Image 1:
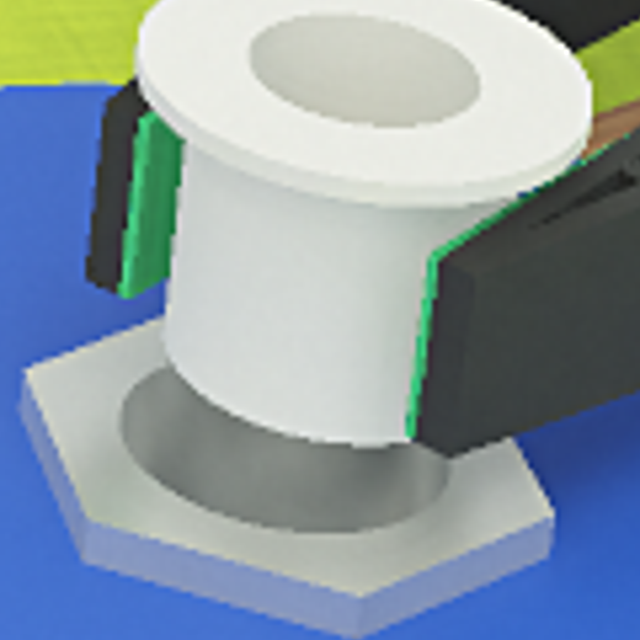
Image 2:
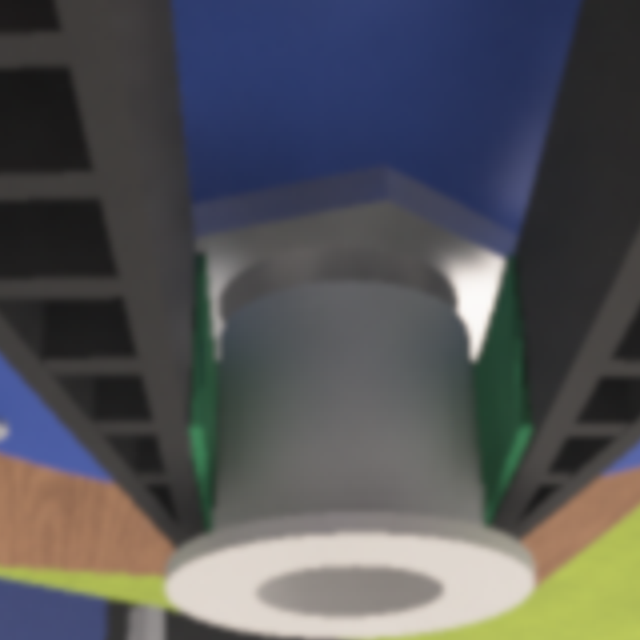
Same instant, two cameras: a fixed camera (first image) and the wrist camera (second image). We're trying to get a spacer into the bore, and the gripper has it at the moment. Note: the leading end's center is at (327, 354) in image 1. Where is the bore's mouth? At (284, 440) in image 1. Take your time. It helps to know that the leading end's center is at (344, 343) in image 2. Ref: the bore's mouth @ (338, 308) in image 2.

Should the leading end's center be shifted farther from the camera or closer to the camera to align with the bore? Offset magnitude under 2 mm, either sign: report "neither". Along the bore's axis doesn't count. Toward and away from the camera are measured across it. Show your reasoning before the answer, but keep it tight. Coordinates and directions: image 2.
Image 2: leading end at (344, 343), bore at (338, 308)
Image 1: leading end at (327, 354), bore at (284, 440)
Let g be the gap along the axis, d the offset away from image 2's camera, and s the offset to the right in image 2
s ≈ 0.6 mm
In image 2 it looks 3.7 mm out along the axis: 0.88 g + 0.48 d = 3.7
In image 1 it looks 7.6 mm out along the axis: 0.85 g - 0.47 d - 0.25 s = 7.6
Solving: g = 6.6 mm, d = -4.5 mm
Answer: farther

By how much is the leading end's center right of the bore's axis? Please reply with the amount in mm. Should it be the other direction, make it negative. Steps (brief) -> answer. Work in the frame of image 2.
Leading end at (344, 343), bore at (338, 308)
Gap along the axis ≈ 6.7 mm
Pushed straight in, it lands at (343, 288)
Its miss has a component of 5.3 px right
Scale that way ≈ 9.17 px/mm
Offset = 5.3 / 9.17 = 0.6 mm
Answer: 0.6
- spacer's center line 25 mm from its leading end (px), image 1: (360, 93)
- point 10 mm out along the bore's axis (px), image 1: (296, 338)
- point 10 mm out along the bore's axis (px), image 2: (340, 390)
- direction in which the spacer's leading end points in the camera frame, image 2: [0.00, -0.93, 0.36]
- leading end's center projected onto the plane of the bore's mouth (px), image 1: (318, 422)

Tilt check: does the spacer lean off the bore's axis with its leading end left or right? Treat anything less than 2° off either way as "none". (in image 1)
none
